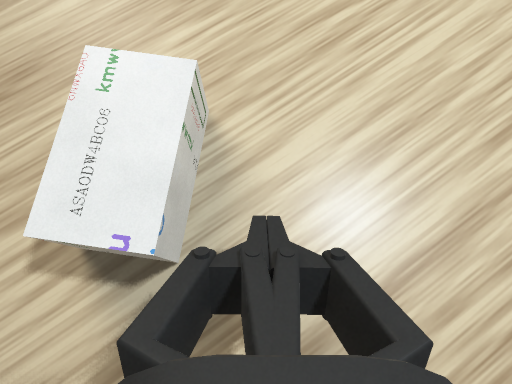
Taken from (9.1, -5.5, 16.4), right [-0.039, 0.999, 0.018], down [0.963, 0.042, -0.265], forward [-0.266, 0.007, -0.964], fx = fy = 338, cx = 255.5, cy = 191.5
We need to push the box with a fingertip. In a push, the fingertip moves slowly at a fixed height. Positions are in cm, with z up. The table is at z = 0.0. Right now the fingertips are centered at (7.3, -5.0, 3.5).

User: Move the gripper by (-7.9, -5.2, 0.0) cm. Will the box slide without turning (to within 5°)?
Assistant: No

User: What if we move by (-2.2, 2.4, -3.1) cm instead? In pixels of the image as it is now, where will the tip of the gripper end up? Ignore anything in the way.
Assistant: (312, 203)

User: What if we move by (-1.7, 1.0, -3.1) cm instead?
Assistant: (285, 212)
